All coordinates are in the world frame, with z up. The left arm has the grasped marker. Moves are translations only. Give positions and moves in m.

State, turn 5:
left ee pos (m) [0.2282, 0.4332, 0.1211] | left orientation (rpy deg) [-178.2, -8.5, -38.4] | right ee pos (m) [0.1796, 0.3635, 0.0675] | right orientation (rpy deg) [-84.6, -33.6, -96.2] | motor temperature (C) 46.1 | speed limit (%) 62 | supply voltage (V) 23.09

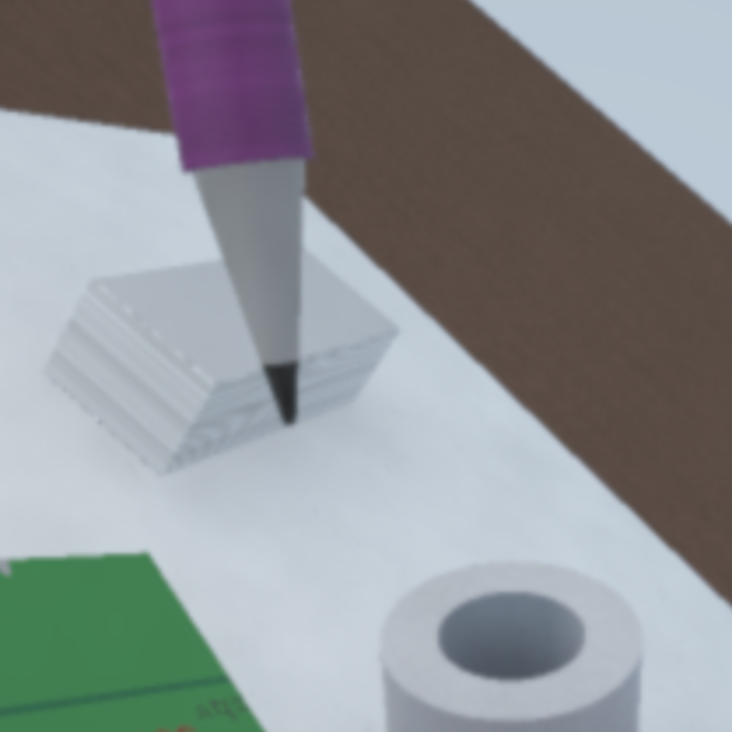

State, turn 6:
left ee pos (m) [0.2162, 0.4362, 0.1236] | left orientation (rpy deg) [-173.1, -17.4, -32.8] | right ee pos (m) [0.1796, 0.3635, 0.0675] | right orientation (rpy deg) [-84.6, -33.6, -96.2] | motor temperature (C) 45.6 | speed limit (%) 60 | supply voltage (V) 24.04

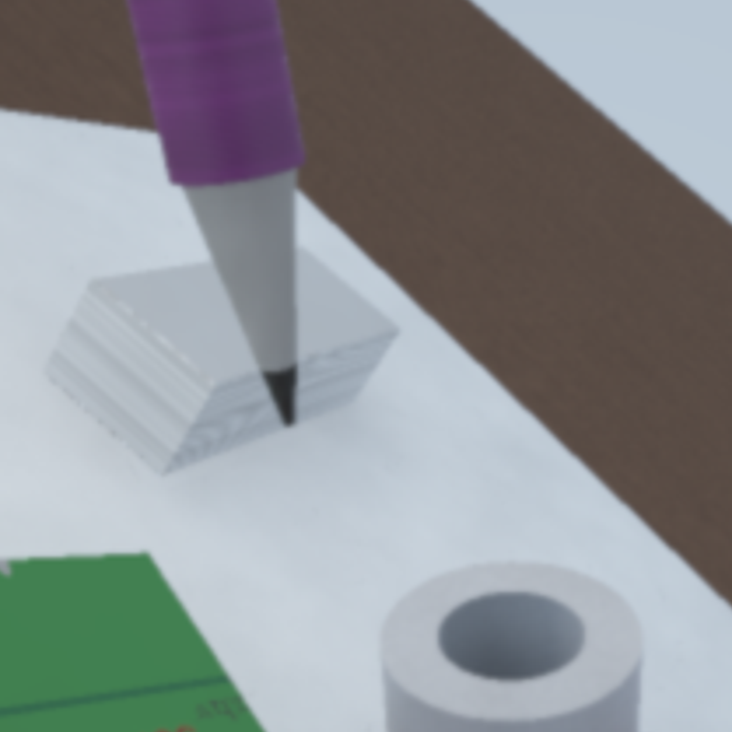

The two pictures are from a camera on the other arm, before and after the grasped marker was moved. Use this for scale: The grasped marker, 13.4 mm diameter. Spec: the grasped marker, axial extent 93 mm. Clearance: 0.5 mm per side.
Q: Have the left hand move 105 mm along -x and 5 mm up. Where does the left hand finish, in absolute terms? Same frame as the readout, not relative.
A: [0.1112, 0.4362, 0.1286]

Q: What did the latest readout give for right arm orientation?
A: [-84.6, -33.6, -96.2]
